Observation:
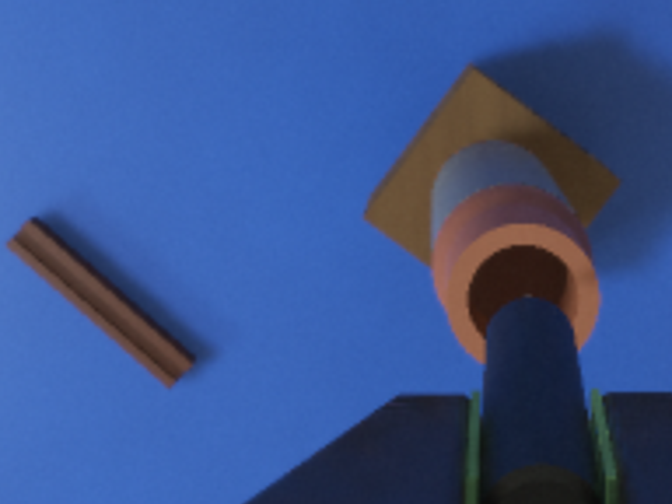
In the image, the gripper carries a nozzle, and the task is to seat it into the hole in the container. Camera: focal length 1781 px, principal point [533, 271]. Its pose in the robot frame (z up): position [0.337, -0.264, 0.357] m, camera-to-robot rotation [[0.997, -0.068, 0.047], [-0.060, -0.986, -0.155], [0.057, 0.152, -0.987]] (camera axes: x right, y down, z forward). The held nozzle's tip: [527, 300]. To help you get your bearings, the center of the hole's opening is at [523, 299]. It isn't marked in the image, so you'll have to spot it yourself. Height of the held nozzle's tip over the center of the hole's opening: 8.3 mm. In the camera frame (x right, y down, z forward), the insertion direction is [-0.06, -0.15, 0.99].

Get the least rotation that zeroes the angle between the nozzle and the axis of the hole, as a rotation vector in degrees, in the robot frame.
[-3, 2, 0]
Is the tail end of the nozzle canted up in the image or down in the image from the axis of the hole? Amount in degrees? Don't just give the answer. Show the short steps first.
Tip at [527, 300]
50 mm back along its center line: [534, 416]
If it were straight, that would be at [556, 389]
The difference has a component of 27.1 px down in the image
At about 10.28 px/mm, that's 27.1 / 10.28 = 2.6 mm
Its tail end leans asin(2.6 / 50) = 3° that way, so its tip points up in the image
Answer: down, 3 degrees
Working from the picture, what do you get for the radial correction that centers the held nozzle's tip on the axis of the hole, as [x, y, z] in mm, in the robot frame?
[-0.2, -1.3, 0.0]
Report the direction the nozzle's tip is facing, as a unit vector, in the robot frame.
[0.04, 0.05, -1.00]
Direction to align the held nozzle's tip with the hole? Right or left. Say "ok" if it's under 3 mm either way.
ok
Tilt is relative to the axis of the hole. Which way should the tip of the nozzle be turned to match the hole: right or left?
Left
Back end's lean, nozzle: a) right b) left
b
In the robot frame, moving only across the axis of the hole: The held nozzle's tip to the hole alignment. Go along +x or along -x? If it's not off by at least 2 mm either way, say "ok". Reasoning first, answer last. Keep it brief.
Move right ≈ -0.1 mm, along [1.00, -0.06, 0.00]
Move down in the image ≈ 1.3 mm, along [-0.06, -1.00, 0.00]
x: -0.1 × 1.0 + 1.3 × -0.06 = -0.2 mm
Answer: ok
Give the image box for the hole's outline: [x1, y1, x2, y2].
[467, 244, 578, 354]
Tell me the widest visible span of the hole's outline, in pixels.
111 px
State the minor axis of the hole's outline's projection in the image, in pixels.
109 px
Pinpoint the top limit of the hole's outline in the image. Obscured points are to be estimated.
[523, 244]
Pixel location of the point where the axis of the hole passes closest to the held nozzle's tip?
[526, 311]
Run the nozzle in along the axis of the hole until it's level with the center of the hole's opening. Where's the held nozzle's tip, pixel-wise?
[524, 289]
